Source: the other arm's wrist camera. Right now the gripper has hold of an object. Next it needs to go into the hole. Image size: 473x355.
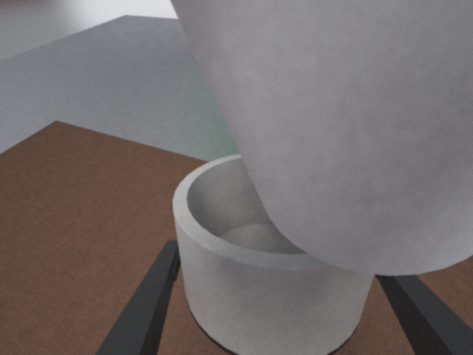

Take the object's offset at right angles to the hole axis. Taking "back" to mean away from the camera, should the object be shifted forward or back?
back
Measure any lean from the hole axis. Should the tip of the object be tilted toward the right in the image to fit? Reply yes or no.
no
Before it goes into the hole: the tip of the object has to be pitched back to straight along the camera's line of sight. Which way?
Toward the lens
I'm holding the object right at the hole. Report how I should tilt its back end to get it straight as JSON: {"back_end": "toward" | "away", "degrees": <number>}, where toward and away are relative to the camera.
{"back_end": "away", "degrees": 21}
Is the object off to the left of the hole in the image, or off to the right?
It's off to the right.
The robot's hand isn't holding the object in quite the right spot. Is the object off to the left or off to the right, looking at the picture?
It's off to the right.
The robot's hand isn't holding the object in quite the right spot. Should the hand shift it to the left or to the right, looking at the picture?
It should shift it to the left.
